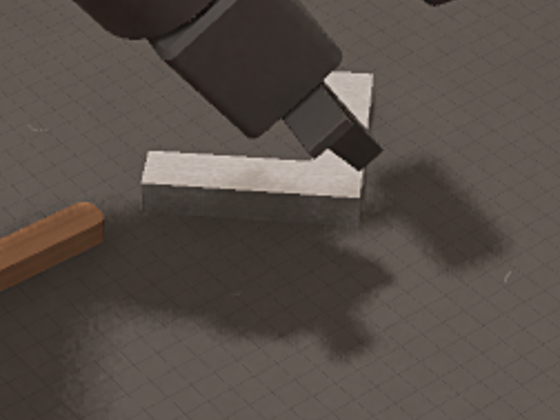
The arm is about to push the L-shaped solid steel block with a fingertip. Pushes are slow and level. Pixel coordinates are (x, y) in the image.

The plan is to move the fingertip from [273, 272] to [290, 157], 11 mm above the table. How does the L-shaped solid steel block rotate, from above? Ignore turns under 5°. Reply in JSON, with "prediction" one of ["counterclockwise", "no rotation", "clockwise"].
{"prediction": "no rotation"}
